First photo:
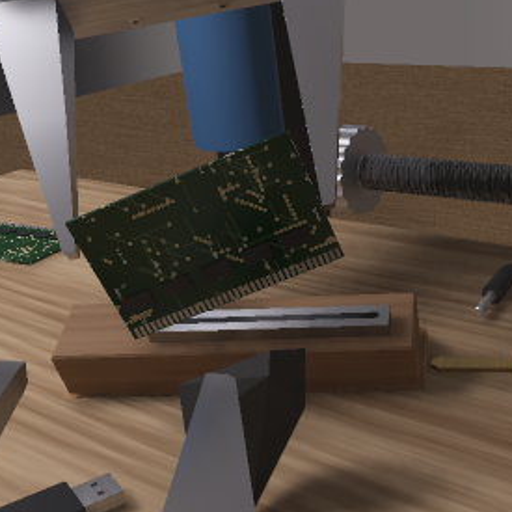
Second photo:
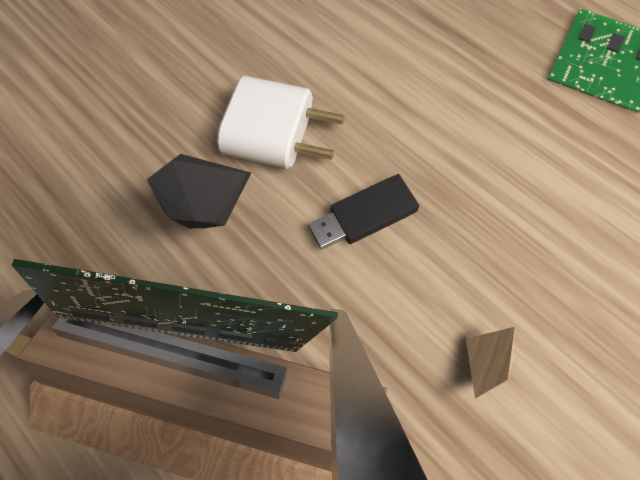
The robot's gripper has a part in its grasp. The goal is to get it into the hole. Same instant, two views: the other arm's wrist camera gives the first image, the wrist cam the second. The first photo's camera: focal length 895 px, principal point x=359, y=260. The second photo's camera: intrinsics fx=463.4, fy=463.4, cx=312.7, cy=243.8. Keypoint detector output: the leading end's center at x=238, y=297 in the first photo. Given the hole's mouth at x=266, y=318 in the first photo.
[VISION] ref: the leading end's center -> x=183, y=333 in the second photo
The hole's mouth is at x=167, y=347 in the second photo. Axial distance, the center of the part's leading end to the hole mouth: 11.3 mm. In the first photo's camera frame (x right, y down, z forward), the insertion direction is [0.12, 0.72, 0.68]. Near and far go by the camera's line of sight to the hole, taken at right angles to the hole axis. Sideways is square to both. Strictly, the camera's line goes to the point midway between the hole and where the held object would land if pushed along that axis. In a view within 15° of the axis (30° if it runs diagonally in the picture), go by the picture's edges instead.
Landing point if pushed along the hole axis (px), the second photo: x=188, y=350
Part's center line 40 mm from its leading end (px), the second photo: x=186, y=297
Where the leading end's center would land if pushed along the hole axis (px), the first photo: x=245, y=320
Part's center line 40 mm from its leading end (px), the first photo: x=183, y=194

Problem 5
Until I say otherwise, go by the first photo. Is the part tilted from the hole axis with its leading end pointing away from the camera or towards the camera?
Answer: Towards

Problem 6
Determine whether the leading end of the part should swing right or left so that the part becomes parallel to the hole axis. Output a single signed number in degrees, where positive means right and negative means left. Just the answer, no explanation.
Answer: -10

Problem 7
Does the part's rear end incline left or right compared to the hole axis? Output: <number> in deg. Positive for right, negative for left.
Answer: -10

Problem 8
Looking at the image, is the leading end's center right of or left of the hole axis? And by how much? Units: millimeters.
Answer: Left, 7.0 mm

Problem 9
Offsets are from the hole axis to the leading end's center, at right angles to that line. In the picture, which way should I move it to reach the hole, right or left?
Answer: right

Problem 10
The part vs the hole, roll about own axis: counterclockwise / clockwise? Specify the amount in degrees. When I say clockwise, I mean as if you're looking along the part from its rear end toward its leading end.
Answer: Counterclockwise, 13 degrees

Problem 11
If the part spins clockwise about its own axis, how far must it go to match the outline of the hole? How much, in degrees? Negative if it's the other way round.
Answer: 13
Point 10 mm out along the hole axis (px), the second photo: x=162, y=332

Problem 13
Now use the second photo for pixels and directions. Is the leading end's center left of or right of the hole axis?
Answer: Right

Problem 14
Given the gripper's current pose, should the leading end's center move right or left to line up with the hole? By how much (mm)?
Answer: Left, 6.0 mm

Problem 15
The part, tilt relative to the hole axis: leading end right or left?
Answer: Left

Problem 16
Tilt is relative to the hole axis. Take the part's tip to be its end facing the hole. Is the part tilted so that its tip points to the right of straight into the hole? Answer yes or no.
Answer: no
